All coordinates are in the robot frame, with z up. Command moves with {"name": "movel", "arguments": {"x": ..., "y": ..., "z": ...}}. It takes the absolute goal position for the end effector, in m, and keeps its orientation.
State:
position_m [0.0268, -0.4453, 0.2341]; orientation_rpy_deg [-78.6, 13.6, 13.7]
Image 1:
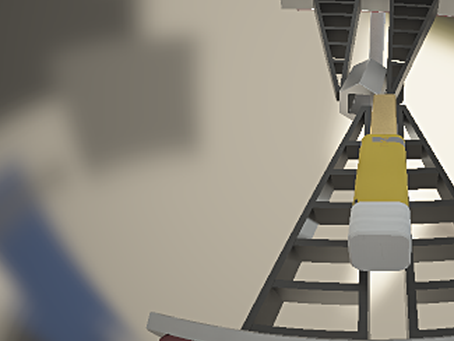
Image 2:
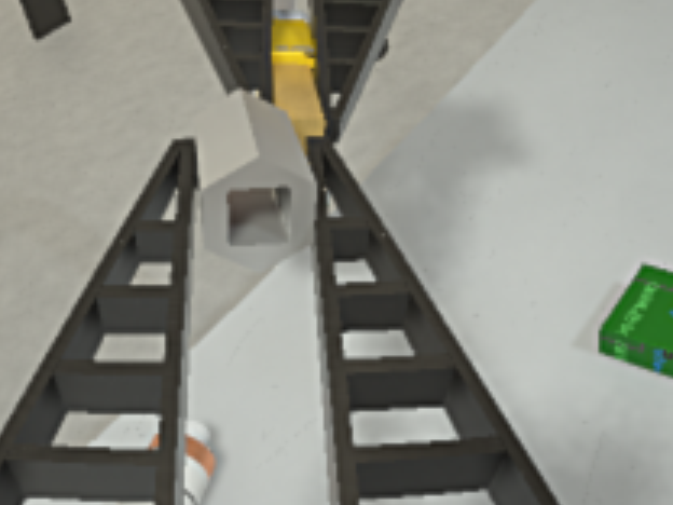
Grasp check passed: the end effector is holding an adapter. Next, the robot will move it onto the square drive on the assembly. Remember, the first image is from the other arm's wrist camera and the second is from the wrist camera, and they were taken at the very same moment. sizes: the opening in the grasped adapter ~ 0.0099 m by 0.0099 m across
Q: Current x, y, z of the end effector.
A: [0.0268, -0.4453, 0.2341]
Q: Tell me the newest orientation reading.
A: [-78.6, 13.6, 13.7]
